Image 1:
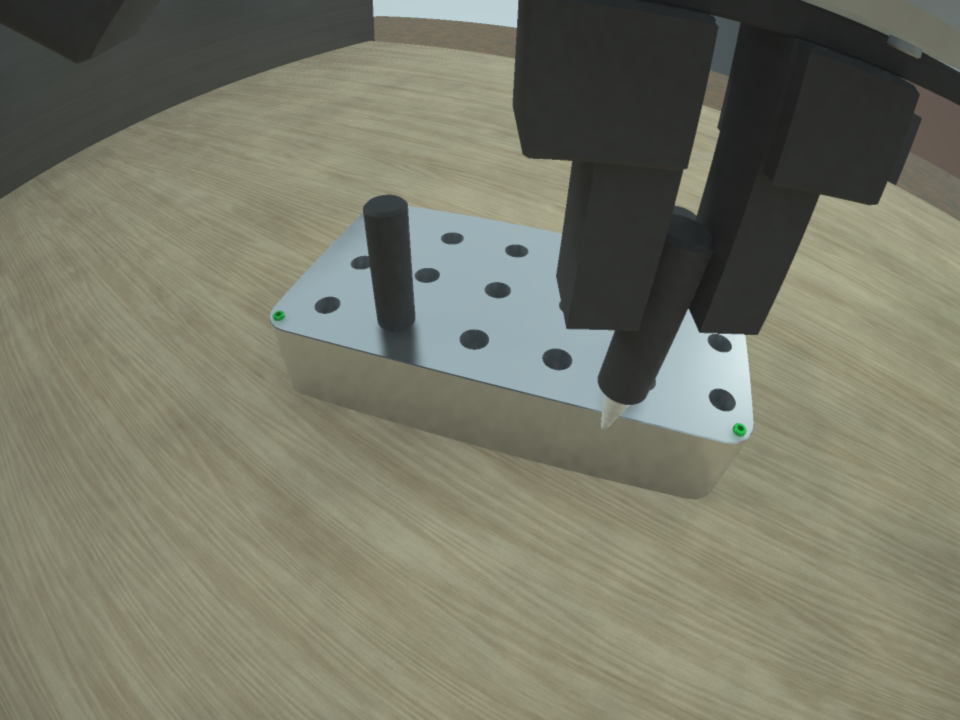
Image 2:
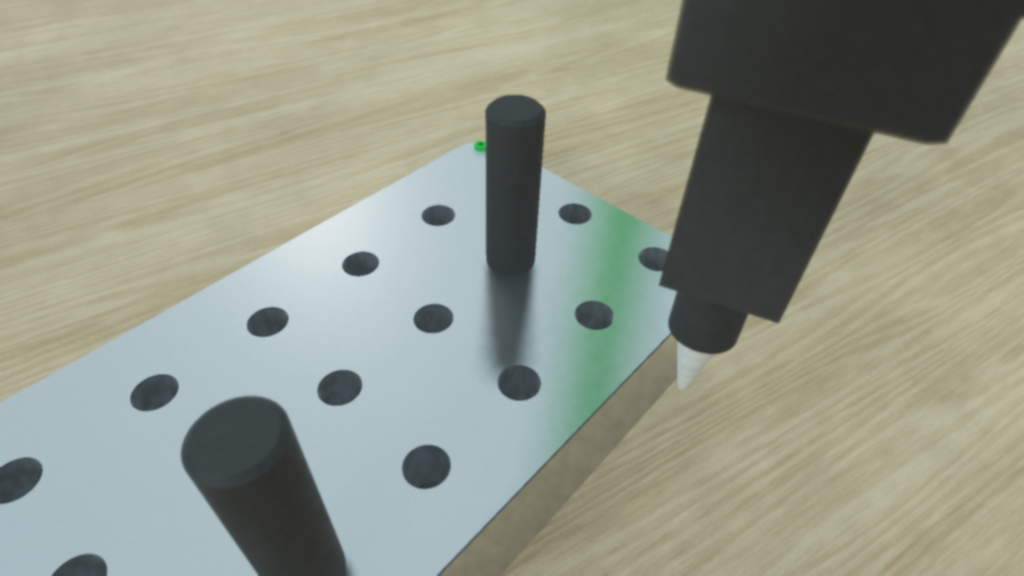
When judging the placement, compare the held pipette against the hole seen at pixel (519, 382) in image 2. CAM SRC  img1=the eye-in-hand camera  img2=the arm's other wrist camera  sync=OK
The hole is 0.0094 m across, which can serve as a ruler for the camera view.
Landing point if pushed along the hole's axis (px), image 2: [673, 408]
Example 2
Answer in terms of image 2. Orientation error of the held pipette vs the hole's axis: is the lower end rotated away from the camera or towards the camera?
Towards
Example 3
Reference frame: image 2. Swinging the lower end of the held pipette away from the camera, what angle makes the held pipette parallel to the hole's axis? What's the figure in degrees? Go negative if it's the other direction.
4
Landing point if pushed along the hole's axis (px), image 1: [598, 444]
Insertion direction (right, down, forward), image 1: [-0.03, 0.70, 0.72]
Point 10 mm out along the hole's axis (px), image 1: [561, 335]
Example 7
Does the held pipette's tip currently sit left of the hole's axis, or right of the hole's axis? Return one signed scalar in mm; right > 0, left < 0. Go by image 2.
32.4
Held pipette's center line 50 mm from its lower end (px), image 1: [671, 267]
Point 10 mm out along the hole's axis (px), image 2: [521, 353]
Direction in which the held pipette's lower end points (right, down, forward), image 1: [-0.10, 0.70, 0.71]
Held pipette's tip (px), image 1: [604, 427]
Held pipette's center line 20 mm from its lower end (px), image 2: [707, 314]
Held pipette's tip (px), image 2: [681, 386]
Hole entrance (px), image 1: [557, 359]
